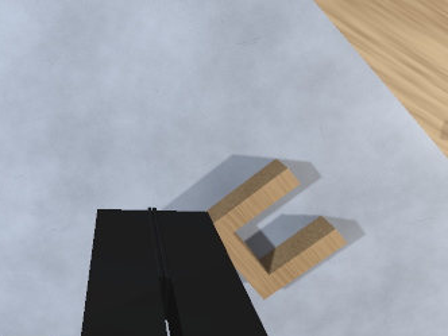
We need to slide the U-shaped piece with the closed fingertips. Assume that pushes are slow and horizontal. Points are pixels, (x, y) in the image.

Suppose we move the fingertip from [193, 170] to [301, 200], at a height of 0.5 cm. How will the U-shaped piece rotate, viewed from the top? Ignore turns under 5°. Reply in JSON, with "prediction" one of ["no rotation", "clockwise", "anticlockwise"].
{"prediction": "clockwise"}

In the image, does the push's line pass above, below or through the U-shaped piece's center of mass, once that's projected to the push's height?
Above it

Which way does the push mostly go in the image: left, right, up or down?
right
